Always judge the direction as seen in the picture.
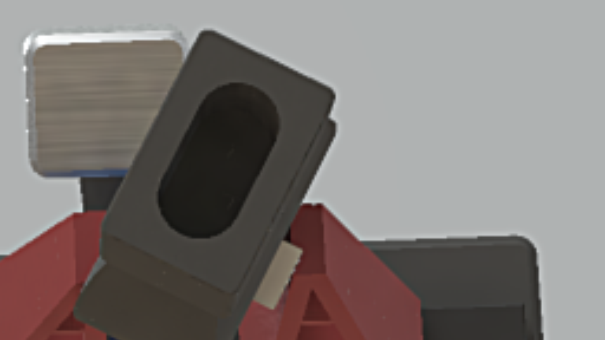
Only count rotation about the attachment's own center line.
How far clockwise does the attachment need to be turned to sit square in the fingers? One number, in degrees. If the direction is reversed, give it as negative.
-29
